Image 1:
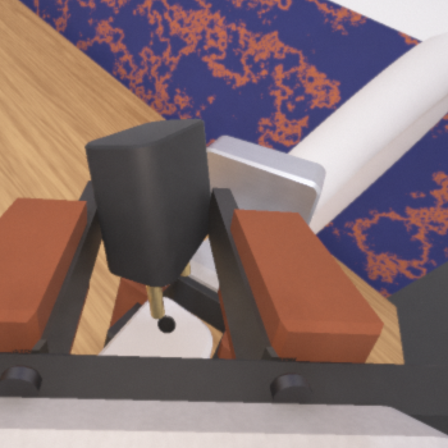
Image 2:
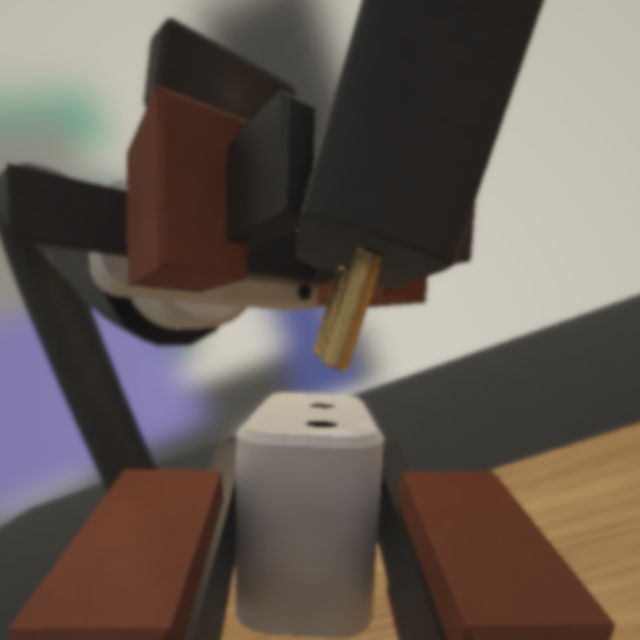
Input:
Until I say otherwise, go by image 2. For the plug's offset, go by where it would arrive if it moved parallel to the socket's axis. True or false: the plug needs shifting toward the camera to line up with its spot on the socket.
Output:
False
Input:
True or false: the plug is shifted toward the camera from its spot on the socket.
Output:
True
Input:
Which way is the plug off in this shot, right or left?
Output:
It's off to the right.
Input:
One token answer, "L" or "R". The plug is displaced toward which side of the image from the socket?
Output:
R
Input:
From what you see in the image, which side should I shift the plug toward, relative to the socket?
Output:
The left
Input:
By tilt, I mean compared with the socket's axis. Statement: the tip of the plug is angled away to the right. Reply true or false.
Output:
false
